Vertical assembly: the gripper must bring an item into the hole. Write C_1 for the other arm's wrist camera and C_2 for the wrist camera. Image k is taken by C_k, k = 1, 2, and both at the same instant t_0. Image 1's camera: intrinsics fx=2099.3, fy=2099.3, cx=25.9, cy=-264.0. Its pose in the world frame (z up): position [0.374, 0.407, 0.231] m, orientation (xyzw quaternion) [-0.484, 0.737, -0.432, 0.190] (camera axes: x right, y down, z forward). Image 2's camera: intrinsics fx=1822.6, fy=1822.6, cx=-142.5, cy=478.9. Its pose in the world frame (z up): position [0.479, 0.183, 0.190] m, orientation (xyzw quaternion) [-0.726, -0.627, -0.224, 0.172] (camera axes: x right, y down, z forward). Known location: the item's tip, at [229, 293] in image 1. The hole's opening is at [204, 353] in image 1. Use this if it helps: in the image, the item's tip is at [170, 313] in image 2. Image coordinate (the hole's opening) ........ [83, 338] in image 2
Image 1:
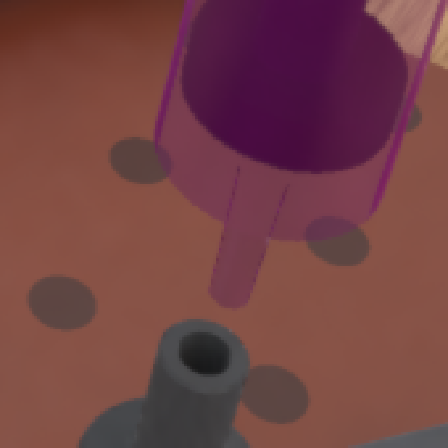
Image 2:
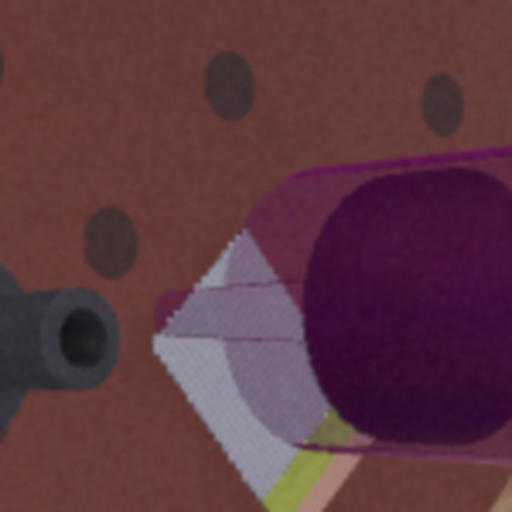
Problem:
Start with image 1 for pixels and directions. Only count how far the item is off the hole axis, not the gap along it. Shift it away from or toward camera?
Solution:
Away

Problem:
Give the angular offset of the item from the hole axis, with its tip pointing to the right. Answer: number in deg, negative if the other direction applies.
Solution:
0

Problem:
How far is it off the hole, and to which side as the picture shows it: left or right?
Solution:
0.8 mm to the right

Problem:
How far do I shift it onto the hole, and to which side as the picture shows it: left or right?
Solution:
0.8 mm to the left

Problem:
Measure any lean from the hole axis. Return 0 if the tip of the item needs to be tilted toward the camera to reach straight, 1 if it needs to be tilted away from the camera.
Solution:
1
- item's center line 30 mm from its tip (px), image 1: [292, 77]
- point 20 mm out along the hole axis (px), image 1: [240, 226]
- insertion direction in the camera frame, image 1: [-0.14, 0.82, 0.56]
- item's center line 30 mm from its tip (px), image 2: [424, 308]
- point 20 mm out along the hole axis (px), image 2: [229, 331]
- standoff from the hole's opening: 11.9 mm
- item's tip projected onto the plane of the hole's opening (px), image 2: [87, 319]
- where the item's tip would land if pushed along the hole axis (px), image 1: [208, 367]

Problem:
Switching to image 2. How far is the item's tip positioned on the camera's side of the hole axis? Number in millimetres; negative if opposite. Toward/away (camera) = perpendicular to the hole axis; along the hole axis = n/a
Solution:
-0.6

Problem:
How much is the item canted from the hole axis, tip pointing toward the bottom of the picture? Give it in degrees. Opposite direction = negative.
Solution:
-2
